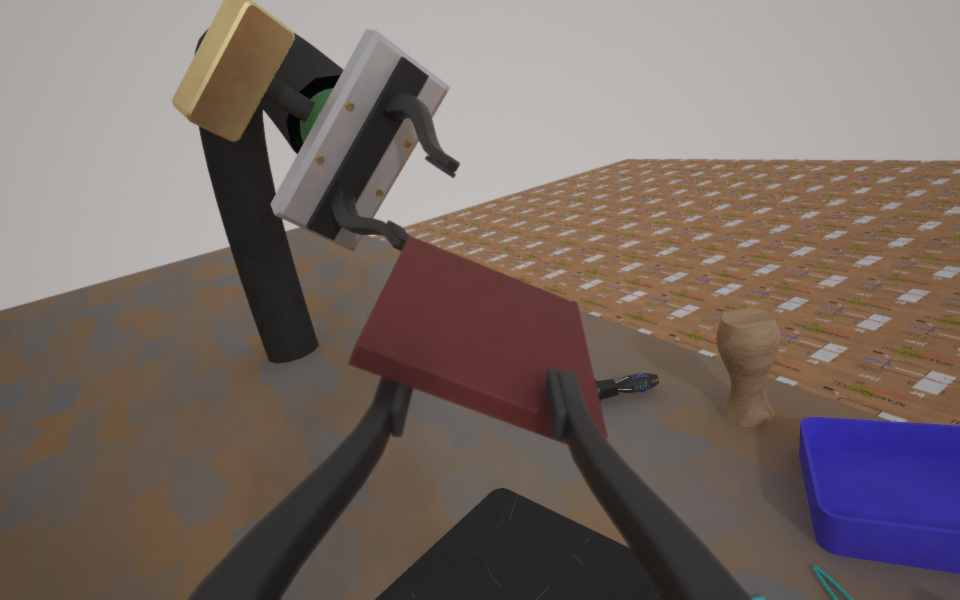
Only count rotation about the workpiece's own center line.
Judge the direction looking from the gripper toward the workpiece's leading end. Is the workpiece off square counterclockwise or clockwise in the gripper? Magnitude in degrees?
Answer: Clockwise, 21°
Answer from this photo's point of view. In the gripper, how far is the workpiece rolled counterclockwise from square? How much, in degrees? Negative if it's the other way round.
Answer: -21
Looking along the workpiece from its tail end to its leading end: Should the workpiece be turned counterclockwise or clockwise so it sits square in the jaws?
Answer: Counterclockwise
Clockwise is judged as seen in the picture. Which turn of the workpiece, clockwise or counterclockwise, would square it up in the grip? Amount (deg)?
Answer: Counterclockwise, 21°
